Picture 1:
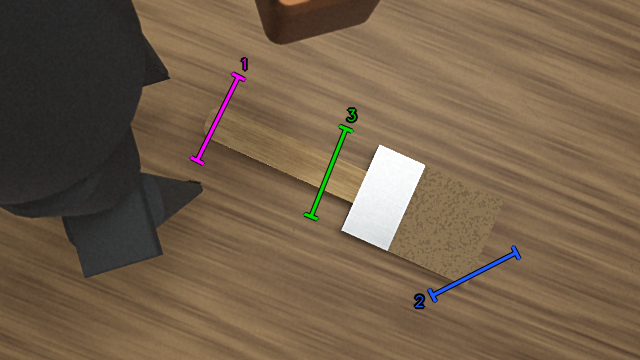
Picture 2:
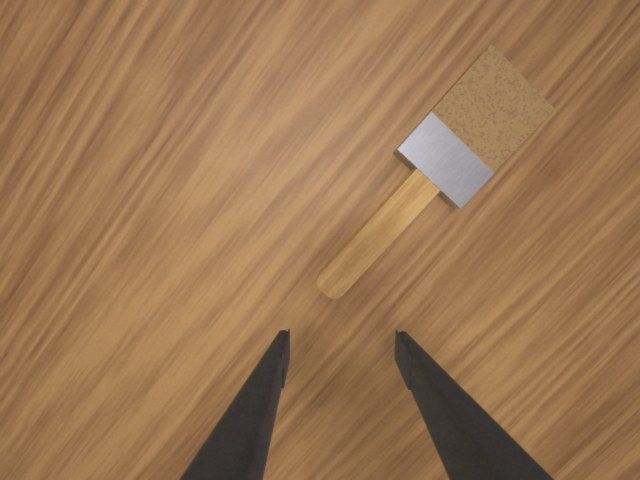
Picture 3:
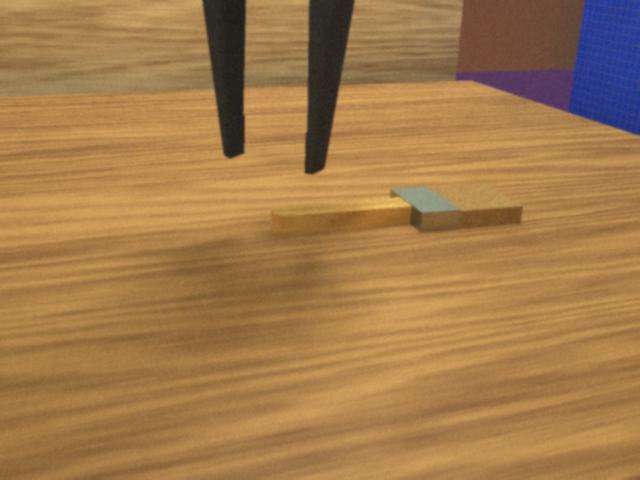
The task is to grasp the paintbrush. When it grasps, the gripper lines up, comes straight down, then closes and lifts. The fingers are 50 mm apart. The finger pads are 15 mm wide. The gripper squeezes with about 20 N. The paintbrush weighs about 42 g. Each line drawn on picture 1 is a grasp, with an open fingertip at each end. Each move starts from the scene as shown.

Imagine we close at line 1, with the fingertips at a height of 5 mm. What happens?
It's held firmly, and lifts cleanly.

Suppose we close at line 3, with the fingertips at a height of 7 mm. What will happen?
It's held firmly, and lifts cleanly.
